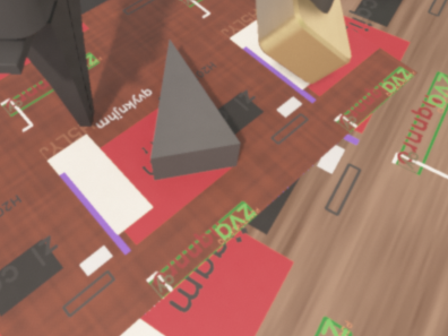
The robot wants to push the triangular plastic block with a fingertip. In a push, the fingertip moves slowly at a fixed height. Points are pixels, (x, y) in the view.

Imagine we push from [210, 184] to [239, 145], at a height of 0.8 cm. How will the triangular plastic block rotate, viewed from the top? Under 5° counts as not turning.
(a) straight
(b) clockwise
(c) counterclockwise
c

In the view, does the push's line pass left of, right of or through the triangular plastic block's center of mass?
Right of it

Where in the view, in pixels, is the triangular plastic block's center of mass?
[186, 122]

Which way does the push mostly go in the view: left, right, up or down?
up
